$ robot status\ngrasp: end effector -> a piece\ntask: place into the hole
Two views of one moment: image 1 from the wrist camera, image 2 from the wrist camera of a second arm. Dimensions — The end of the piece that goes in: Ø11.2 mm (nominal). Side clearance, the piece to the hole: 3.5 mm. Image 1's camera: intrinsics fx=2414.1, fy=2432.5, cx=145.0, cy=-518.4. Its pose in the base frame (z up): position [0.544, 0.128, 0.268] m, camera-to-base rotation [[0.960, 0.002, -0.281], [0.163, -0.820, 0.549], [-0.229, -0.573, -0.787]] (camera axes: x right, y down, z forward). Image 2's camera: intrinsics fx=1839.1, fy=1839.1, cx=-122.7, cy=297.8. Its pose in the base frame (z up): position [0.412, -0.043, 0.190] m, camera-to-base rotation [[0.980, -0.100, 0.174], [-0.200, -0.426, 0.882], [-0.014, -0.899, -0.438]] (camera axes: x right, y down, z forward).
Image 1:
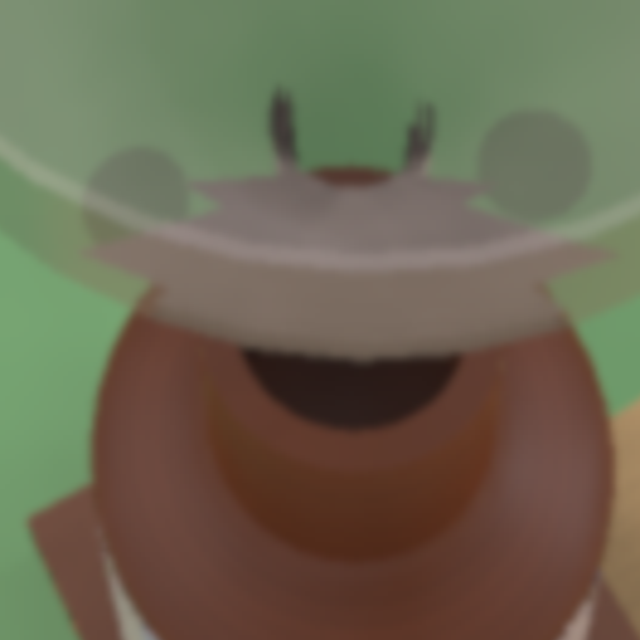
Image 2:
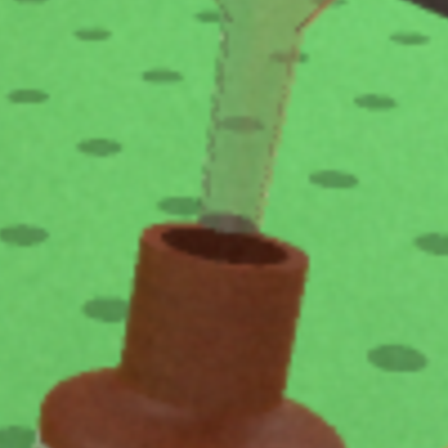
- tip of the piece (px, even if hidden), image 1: (351, 294)
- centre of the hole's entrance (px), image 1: (350, 311)
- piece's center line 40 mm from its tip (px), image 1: (352, 39)
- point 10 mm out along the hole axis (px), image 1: (351, 257)
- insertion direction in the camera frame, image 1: [0.06, 0.66, 0.75]
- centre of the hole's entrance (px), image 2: (224, 246)
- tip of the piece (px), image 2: (228, 224)
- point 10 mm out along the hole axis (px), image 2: (236, 178)
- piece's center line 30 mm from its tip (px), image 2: (265, 14)
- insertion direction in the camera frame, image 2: [-0.11, 0.95, 0.30]
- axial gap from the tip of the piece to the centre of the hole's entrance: 3.2 mm
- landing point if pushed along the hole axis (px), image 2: (224, 246)
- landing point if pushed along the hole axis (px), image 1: (350, 311)
